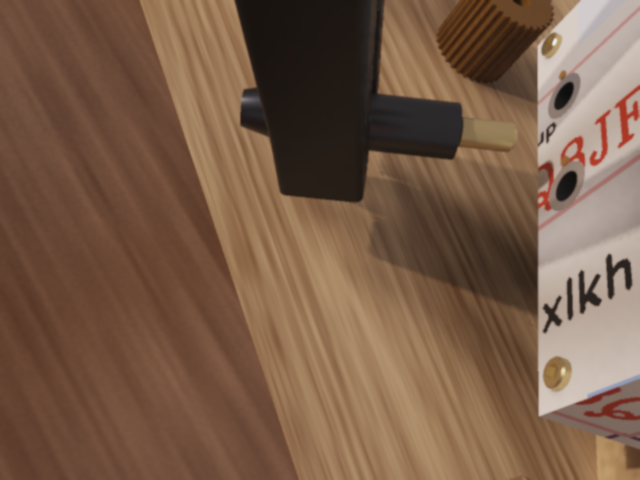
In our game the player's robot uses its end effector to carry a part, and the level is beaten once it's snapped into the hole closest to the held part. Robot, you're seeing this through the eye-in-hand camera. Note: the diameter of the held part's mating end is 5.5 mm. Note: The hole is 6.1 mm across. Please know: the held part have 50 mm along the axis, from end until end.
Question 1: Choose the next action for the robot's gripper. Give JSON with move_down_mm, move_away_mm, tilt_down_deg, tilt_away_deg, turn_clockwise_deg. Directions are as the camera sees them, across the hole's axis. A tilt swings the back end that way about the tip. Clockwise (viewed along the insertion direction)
{"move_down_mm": 4.2, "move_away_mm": -4.4, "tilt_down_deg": -17, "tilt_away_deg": -9, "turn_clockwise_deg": 0}
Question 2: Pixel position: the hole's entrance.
(566, 186)
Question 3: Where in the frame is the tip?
(514, 138)
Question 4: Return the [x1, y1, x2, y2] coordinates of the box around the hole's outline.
[555, 170, 577, 201]
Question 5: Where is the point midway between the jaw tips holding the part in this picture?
(331, 134)
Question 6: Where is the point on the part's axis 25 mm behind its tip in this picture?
(379, 123)
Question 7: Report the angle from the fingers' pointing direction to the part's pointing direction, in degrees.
84°
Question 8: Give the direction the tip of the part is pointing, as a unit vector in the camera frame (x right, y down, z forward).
[0.99, 0.11, 0.03]
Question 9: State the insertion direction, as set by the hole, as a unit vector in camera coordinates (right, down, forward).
[0.91, 0.33, 0.25]
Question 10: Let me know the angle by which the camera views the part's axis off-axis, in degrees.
74°
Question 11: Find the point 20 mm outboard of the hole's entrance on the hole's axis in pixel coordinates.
(473, 146)
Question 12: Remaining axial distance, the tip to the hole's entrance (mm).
11.5 mm
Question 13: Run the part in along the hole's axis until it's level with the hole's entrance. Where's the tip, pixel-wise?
(565, 160)
